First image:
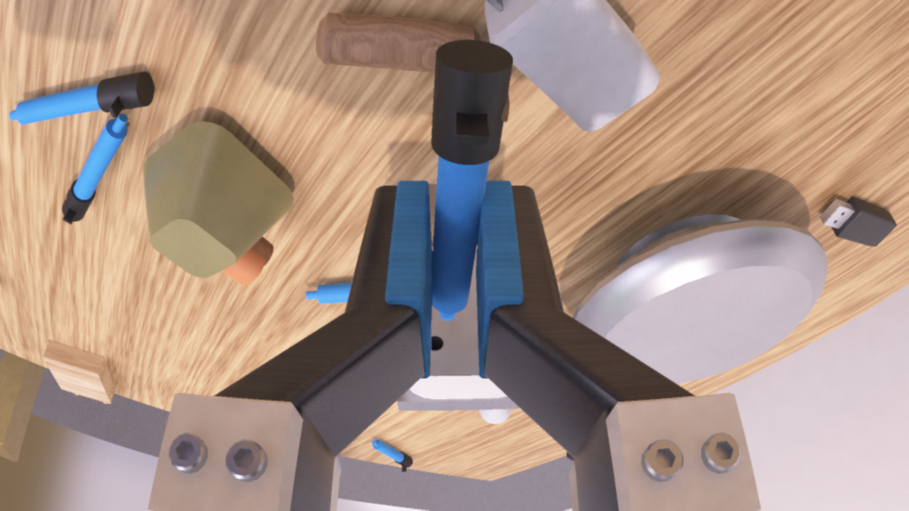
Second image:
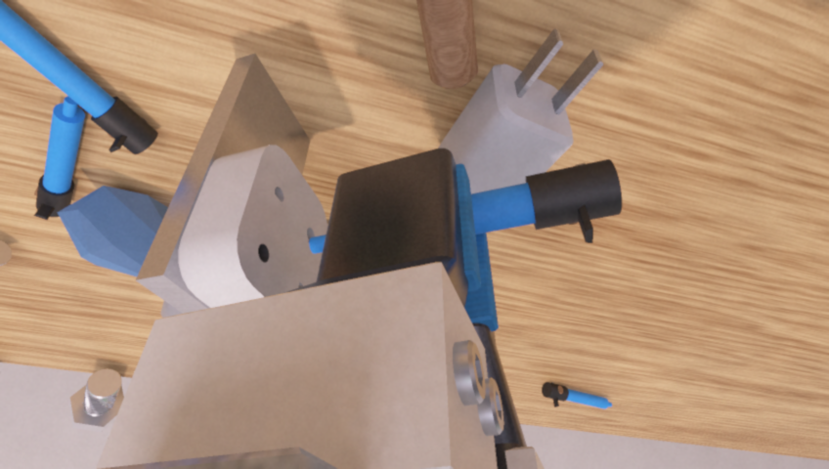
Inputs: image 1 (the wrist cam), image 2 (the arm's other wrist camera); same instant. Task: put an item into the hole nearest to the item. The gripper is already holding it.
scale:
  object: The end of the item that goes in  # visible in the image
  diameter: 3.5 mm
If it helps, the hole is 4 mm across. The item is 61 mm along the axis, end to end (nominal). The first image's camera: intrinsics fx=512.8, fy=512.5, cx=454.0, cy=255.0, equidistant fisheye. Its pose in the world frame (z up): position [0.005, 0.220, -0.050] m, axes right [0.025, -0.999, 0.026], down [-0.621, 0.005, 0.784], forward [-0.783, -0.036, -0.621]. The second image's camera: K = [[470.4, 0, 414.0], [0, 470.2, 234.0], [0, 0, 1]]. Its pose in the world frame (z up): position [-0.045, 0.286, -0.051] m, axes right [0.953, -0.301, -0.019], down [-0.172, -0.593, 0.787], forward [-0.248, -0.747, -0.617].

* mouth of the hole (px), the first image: [435, 343]
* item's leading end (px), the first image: [447, 314]
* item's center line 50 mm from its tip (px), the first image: [467, 120]
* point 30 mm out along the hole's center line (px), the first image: [433, 265]
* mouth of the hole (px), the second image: [263, 253]
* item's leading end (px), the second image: [312, 245]
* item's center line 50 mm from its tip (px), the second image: [554, 198]
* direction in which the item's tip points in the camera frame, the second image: [-0.97, 0.19, 0.18]
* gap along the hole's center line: 10 mm
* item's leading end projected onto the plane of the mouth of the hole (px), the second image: [272, 252]
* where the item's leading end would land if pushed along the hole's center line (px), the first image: [446, 335]

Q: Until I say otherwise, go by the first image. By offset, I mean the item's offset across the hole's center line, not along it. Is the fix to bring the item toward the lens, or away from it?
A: Toward the lens, 2 mm.

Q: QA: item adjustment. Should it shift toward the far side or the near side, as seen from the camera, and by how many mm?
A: Near side, 2 mm

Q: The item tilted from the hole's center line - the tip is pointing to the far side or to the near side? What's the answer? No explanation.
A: near side

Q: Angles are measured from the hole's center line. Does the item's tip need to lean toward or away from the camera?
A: It needs to lean away from the camera.

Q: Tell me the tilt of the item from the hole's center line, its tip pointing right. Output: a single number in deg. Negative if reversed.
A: -3

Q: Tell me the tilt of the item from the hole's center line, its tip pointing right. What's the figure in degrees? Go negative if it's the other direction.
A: -3
